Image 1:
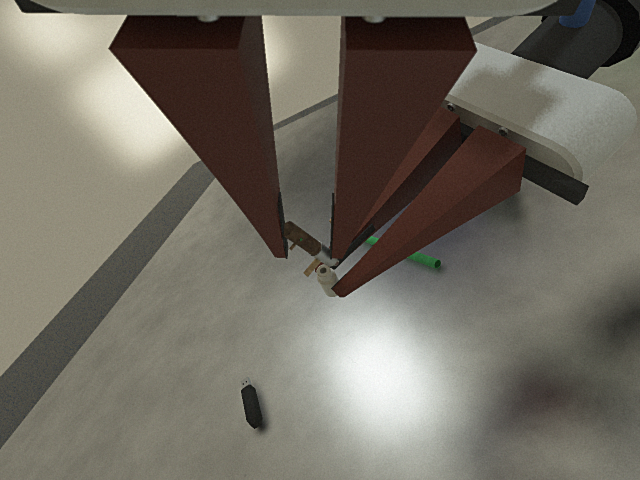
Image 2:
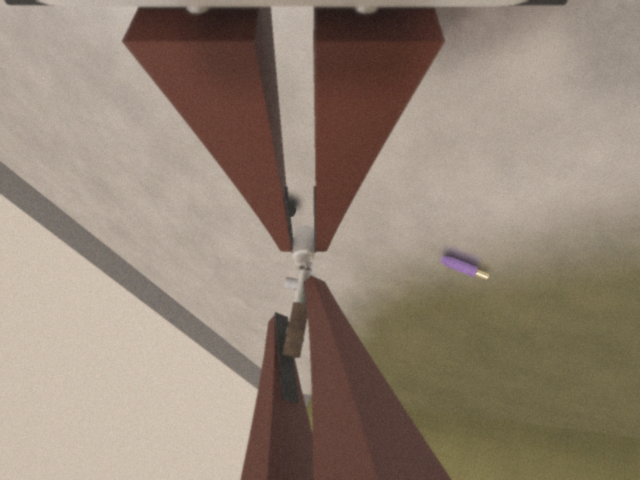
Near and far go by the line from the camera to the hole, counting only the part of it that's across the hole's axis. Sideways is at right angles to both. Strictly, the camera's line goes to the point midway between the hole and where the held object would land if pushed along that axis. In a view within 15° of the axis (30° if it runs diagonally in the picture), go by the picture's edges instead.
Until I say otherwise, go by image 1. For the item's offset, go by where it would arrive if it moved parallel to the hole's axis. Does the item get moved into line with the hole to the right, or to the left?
left
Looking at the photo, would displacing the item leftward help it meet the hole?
Yes
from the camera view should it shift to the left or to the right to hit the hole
to the left
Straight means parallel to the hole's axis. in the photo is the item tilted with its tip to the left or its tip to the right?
right
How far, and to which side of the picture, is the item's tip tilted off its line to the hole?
19° to the right
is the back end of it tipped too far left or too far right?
left
